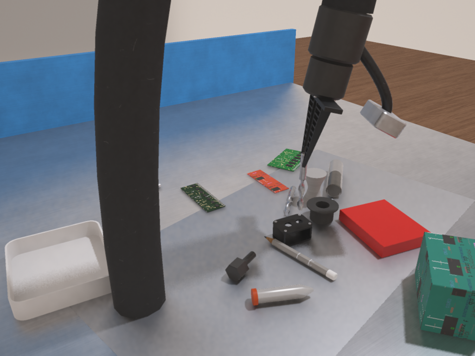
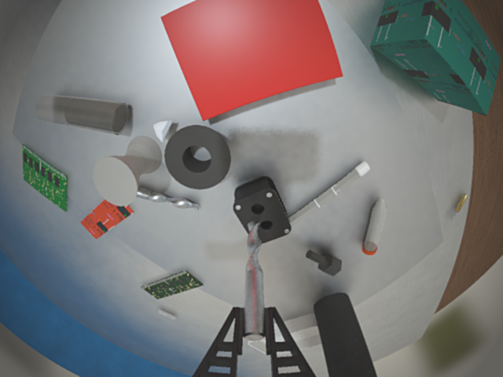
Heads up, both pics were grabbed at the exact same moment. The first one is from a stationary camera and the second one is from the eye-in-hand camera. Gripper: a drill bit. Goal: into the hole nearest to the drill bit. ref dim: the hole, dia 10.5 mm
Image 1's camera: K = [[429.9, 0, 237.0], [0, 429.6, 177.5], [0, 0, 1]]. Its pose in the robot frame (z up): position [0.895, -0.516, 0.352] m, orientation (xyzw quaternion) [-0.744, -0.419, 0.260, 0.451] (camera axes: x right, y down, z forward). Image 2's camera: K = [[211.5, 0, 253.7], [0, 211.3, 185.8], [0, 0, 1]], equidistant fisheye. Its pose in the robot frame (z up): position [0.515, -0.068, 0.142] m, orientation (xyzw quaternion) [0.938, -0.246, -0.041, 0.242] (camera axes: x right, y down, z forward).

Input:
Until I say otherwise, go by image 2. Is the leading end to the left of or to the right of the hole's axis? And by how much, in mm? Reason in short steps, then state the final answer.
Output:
Leading end at [254, 223], hole at [257, 209]
Gap along the axis ≈ 18.5 mm
Pushed straight in, it lands at [253, 209]
Its miss has a component of 4.5 px to the left
Scale that way ≈ 1.22 px/mm
Offset = 4.5 / 1.22 = 3.7 mm
Answer: 3.7 mm left

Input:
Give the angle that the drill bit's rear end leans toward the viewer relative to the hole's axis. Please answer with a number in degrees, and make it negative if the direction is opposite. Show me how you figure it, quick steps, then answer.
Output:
If it were straight, the drill bit would be seen about 38° from end-on
It's seen about 37° from end-on
Its rear end leans 38 - 37 = 1° toward the viewer, so its leading end points away from the viewer
Answer: 1

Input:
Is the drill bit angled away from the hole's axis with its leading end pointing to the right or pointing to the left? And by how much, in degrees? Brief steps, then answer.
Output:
Leading end at [254, 223]
50 mm back along its center line: [254, 275]
If it were straight, that would be at [257, 276]
The difference has a component of 3.4 px to the left
At about 1.76 px/mm, that's 3.4 / 1.76 = 1.9 mm
Its rear end leans asin(1.9 / 50) = 2° that way, so its leading end points to the right
Answer: 2 deg right
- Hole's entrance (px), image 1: [299, 220]
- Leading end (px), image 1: [299, 209]
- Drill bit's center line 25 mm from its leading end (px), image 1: [300, 194]
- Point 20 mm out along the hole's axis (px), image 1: [299, 209]
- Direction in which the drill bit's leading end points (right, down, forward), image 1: [-0.02, 0.91, 0.42]
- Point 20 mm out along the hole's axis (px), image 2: [259, 224]
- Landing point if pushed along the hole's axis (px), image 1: [298, 219]
